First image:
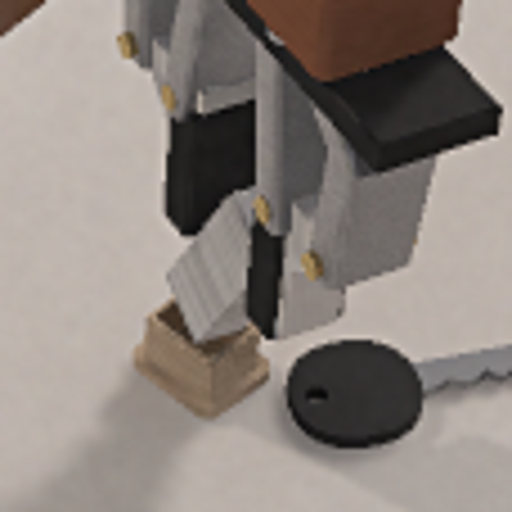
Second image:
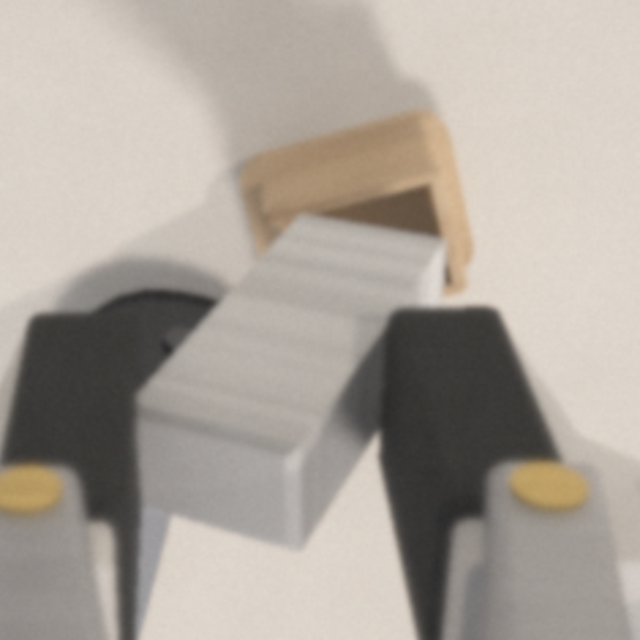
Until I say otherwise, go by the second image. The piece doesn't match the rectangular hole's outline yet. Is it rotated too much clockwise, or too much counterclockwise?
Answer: It's rotated too much clockwise.

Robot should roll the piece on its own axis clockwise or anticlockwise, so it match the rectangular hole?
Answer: anticlockwise

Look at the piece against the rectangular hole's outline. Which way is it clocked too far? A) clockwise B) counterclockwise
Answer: A

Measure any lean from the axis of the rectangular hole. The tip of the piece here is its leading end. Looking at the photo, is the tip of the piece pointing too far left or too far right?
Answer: It's pointing too far right.
